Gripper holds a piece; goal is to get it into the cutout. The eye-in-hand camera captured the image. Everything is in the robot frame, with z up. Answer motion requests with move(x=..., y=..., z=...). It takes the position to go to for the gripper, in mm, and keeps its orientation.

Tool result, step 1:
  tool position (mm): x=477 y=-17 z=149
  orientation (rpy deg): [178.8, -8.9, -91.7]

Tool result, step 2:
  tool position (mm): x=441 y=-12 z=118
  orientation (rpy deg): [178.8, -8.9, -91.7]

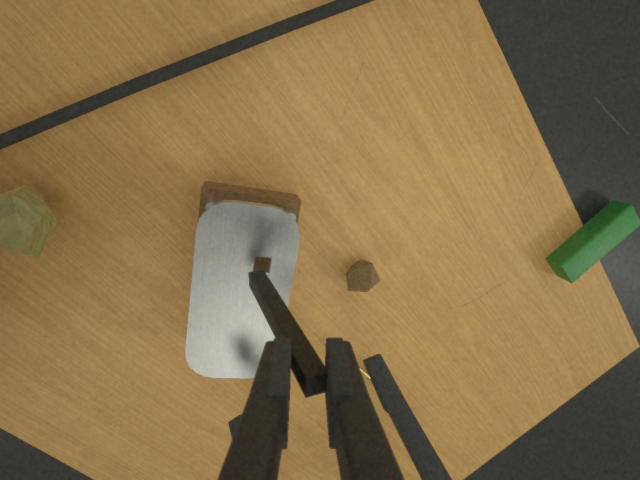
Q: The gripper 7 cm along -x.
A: move(x=371, y=-12, z=118)

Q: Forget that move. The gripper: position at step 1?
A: x=477 y=-17 z=149
